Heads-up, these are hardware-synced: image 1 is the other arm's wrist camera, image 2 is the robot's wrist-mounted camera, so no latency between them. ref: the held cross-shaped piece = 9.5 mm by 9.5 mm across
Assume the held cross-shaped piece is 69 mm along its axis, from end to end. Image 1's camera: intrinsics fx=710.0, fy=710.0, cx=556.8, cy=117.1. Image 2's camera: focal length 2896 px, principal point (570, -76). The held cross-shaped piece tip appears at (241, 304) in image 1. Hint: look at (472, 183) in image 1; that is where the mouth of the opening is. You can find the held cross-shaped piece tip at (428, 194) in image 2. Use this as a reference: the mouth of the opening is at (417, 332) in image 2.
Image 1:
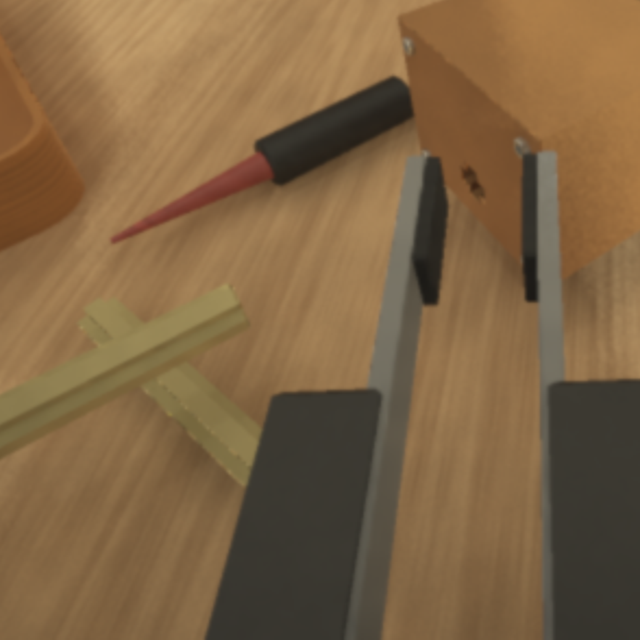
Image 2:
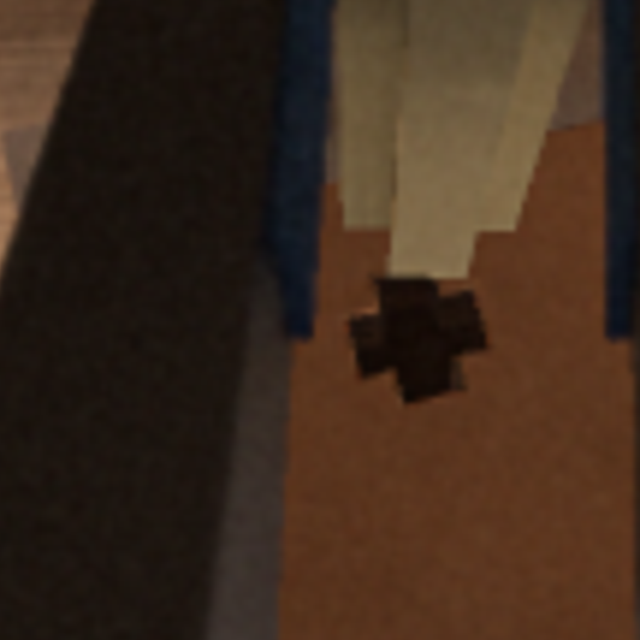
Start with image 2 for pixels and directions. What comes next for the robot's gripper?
Turn the held cross-shaped piece 14° counterclockwise, as seen from its tail end. Then slide it straight in.
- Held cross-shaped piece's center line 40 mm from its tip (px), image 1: (18, 417)
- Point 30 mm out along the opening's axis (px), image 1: (359, 242)
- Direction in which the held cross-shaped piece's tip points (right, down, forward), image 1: [0.79, -0.39, 0.47]
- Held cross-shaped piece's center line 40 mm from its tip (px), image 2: (452, 28)
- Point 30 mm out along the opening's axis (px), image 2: (422, 269)
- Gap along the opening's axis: 57 mm
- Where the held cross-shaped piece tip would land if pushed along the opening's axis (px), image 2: (418, 332)
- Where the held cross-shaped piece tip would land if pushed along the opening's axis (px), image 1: (472, 183)
